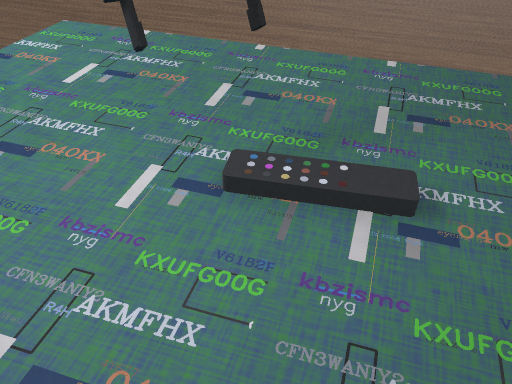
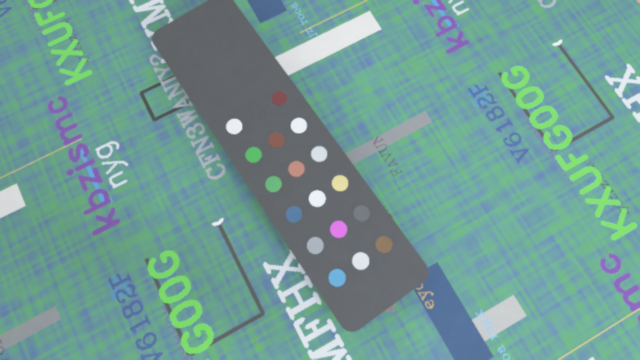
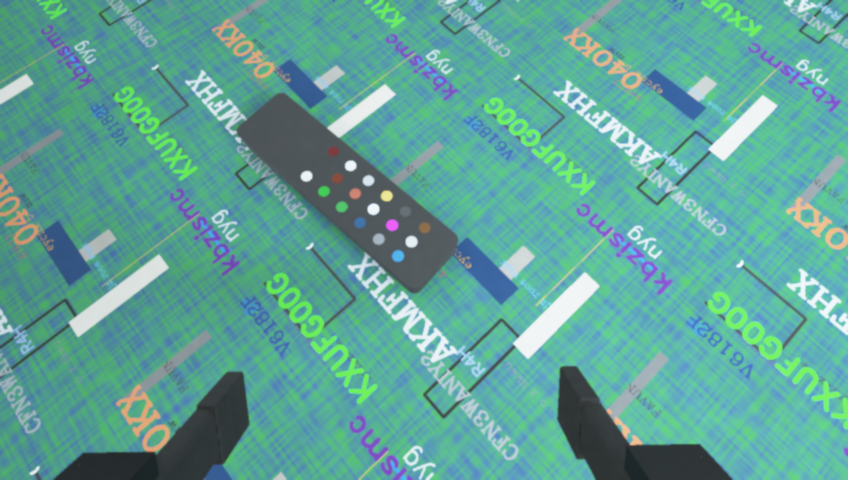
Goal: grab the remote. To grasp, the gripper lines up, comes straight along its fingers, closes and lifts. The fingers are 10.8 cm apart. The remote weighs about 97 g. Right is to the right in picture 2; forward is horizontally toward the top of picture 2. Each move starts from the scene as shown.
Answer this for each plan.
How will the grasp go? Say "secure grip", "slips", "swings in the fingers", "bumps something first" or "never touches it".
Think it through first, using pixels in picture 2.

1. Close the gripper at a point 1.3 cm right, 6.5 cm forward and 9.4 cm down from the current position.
Open fingertips: [224, 271] and [471, 329]
Their height above the table: 0.9 cm
Way in: clear.
The fingers overlap it by 1.3 cm from their tips.
They meet a corner or a slope.
That's too steep for friction to hold.
Answer: slips

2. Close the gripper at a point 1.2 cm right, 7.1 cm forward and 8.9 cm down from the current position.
Open fingertips: [220, 257] and [472, 316]
Their height above the table: 1.4 cm
Way in: clear.
The fingers overlap it by 0.9 cm from their tips.
They meet a corner or a slope.
That's too steep for friction to hold.
Answer: slips

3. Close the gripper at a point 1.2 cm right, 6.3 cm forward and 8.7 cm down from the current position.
Open fingertips: [219, 277] and [477, 338]
Their height above the table: 1.6 cm
Way in: clear.
The fingers overlap it by 0.5 cm from their tips.
They meet a corner or a slope.
That's too steep for friction to hold.
Answer: slips
